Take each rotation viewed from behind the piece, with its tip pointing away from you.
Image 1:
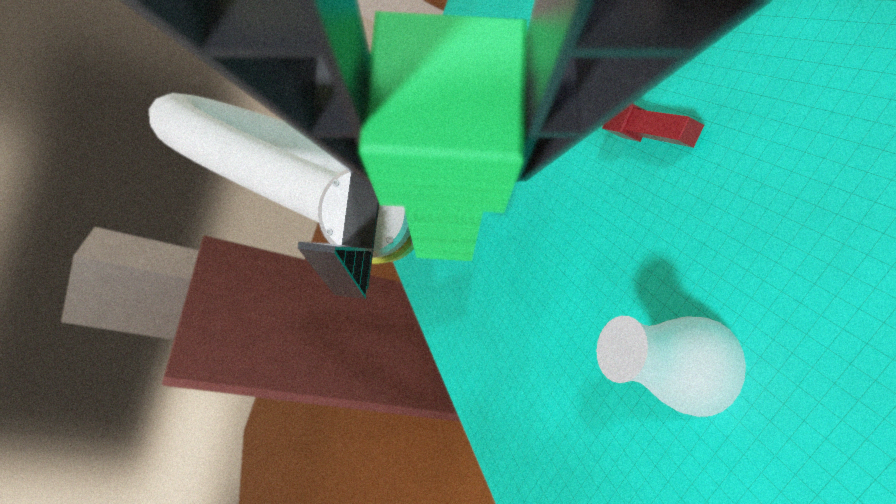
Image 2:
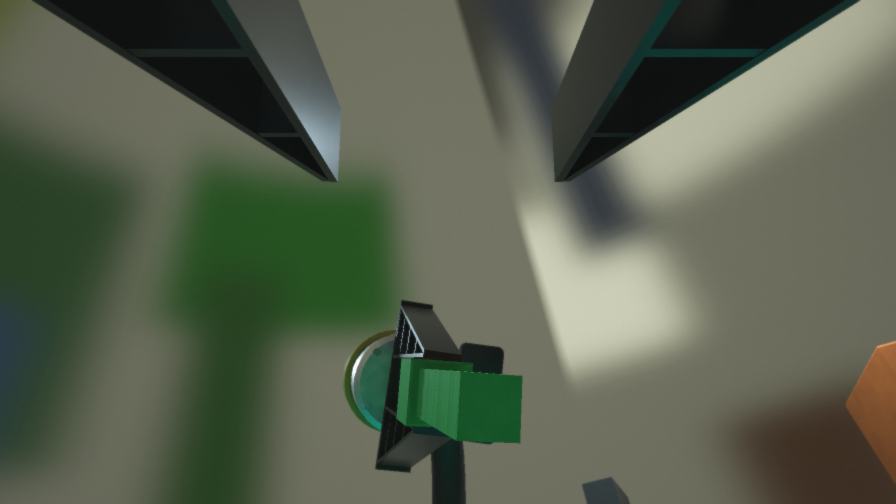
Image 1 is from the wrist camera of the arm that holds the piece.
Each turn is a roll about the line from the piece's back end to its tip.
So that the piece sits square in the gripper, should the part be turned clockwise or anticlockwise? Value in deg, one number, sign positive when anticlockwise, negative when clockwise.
3.6
